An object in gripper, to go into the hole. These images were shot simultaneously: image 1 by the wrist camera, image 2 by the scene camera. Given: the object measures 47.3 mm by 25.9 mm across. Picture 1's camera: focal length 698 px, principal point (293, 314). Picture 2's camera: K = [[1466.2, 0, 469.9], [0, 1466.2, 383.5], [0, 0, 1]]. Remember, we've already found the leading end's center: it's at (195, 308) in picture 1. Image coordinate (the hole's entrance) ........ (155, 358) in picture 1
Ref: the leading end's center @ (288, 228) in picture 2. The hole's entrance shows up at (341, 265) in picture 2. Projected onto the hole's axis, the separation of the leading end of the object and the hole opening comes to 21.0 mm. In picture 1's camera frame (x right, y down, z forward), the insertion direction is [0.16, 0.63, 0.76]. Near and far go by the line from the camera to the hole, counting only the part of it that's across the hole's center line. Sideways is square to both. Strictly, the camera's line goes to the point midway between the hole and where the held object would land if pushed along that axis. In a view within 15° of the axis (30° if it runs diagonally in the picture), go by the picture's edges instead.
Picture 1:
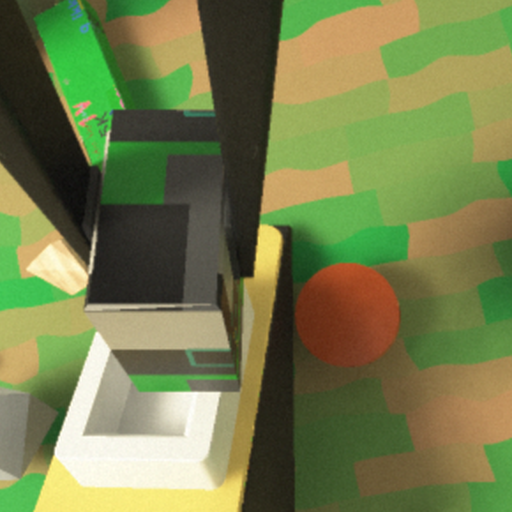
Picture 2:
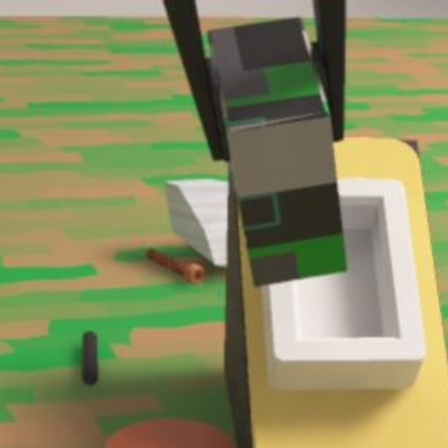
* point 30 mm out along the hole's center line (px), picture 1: (120, 292)
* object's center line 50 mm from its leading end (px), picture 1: (163, 209)
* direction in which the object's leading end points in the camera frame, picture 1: [0.00, 0.40, 0.92]
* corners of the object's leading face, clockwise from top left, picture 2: (237, 187), (317, 174), (343, 272), (257, 287)
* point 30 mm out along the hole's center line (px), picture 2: (355, 206)
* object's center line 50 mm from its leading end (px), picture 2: (267, 80)
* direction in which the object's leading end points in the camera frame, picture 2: [0.02, 0.70, 0.72]
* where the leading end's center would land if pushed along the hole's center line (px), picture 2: (282, 269)
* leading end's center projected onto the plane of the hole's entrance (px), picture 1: (214, 354)
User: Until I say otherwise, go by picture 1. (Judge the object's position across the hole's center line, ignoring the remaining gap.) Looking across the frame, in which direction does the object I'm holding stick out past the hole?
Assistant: To the right.
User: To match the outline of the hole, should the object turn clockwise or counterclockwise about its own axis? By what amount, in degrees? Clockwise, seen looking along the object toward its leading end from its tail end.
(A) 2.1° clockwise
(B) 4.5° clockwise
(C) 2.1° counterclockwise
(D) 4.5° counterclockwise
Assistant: B
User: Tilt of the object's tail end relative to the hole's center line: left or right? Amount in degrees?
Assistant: right, 1.0°
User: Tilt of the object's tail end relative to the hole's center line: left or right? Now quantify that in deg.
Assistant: right, 1.0°
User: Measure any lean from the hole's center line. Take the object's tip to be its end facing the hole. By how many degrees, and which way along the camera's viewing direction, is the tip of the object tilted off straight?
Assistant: 19.0° away from the camera
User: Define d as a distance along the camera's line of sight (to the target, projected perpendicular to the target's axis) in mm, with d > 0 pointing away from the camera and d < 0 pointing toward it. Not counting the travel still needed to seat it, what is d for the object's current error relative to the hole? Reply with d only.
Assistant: -8
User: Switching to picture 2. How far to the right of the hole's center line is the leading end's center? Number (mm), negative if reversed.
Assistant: -17
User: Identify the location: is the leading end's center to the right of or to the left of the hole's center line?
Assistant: left
